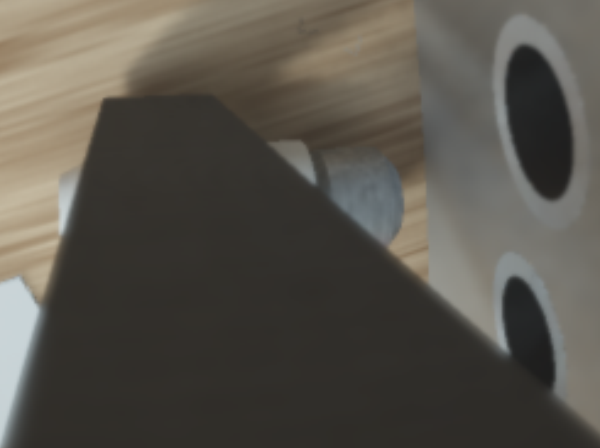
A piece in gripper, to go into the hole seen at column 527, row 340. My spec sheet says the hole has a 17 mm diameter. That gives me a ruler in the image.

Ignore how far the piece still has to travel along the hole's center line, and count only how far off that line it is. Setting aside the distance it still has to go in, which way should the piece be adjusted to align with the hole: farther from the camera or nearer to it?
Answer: Nearer
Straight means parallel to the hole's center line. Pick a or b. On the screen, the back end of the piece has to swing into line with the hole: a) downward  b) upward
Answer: a
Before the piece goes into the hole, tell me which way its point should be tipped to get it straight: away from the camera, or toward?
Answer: Toward
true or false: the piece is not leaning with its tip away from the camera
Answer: false
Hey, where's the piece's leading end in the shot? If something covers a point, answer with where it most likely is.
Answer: (389, 199)
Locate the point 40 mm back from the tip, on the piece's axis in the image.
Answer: (123, 216)
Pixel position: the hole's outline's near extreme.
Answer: (552, 341)
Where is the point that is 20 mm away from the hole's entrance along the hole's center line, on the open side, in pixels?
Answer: (373, 381)
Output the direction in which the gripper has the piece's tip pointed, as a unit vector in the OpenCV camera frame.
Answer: [0.99, -0.03, 0.12]
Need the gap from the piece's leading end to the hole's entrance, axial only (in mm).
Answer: 8 mm
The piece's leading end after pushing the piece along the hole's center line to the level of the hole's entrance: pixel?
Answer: (441, 187)
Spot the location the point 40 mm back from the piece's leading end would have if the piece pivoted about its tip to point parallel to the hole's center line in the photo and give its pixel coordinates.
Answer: (129, 250)
